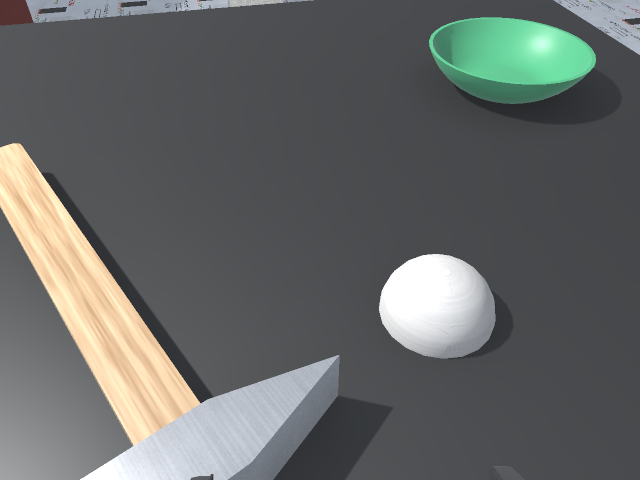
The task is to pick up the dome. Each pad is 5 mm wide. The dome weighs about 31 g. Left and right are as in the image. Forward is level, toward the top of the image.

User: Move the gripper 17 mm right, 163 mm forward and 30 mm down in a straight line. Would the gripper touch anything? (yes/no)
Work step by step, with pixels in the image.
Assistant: Path of the gripper's tip: [352, 478] to [369, 185]
Height above the table: 78 mm to 49 mm
Nothing is in the way.
Answer: no
